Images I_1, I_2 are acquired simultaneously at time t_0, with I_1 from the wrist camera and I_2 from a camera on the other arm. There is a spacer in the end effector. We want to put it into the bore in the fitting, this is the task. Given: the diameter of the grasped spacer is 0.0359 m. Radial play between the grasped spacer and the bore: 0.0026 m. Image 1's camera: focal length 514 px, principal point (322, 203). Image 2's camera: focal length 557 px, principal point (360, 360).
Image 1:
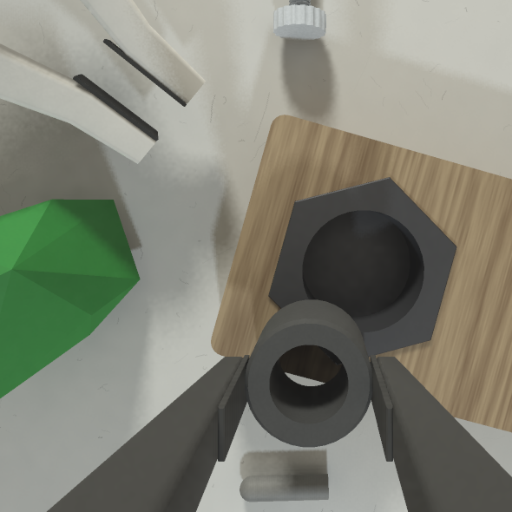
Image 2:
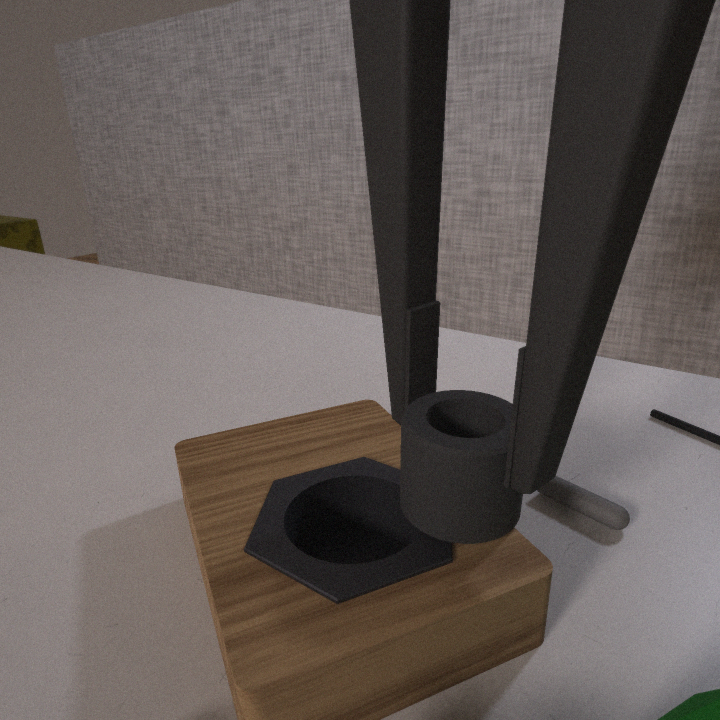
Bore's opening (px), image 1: (363, 271)
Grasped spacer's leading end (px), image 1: (311, 353)
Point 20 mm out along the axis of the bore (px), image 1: (371, 281)
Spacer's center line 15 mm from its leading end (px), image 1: (310, 367)
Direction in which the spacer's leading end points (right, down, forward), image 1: [0.00, 0.00, 1.00]
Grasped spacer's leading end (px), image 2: (459, 501)
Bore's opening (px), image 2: (353, 514)
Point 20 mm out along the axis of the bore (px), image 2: (350, 456)
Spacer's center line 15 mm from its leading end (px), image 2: (462, 460)
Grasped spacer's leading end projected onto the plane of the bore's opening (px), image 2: (459, 504)
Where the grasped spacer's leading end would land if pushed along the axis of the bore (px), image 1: (311, 352)
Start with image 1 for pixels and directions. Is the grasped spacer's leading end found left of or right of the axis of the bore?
Left
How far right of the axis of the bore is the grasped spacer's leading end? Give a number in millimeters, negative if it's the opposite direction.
-18
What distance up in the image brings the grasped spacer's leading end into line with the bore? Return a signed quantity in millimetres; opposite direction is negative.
27
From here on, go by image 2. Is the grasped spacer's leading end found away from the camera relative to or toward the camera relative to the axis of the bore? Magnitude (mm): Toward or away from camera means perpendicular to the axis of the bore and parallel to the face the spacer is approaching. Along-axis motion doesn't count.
6 mm away
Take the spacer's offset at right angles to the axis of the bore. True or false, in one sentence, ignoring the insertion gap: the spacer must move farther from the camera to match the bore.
False, it must not move farther from the camera.
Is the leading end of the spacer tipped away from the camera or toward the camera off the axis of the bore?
Away
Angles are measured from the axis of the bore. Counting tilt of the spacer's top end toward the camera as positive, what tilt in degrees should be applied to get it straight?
-2°
